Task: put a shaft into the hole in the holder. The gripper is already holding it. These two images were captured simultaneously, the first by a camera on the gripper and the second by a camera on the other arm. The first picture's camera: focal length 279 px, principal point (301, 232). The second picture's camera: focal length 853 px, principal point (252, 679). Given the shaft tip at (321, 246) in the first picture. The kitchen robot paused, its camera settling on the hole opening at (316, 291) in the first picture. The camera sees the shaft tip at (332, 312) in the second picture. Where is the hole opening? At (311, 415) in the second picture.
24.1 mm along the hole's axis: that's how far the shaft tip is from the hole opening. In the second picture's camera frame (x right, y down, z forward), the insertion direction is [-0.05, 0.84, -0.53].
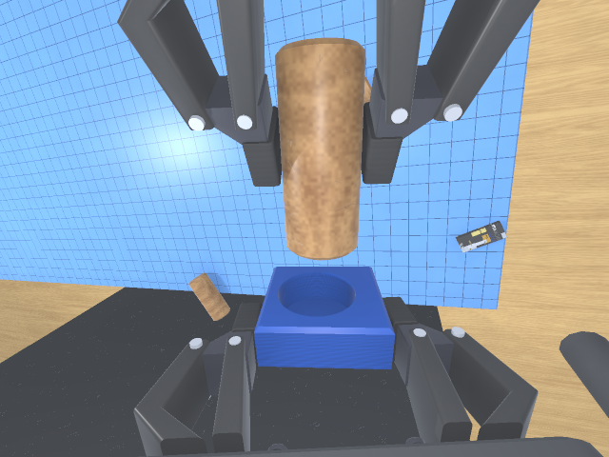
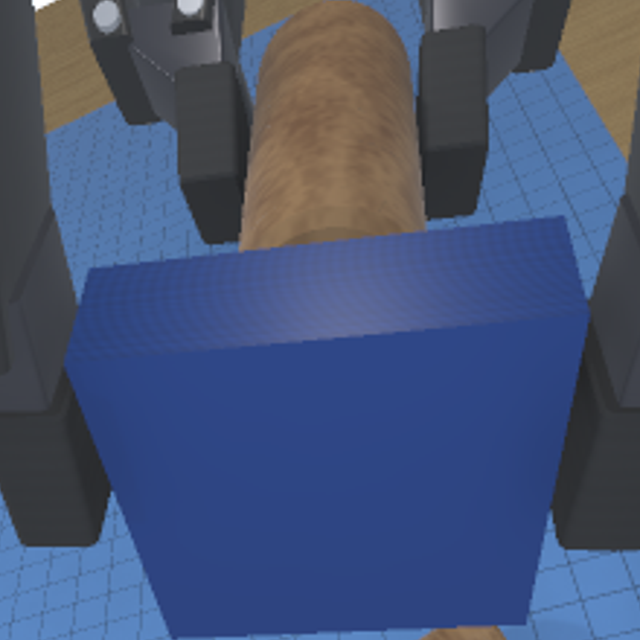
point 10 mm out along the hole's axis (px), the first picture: (316, 273)
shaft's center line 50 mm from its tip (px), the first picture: (320, 127)
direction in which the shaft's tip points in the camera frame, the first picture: [0.04, 0.93, 0.37]
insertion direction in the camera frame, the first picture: [0.04, 0.93, 0.37]
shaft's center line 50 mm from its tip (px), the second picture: (333, 152)
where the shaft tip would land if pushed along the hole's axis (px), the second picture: (331, 414)
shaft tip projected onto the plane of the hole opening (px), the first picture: (322, 291)
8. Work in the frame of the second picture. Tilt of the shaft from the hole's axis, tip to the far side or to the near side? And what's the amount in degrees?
0.0°
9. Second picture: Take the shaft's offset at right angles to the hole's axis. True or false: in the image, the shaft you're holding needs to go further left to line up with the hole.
True
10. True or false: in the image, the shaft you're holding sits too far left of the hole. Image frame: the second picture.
False
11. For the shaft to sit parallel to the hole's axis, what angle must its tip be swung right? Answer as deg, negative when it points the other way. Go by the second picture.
0.0
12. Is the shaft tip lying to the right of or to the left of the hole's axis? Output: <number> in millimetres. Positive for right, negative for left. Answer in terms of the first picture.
2.9
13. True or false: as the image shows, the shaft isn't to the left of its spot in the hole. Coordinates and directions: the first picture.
True
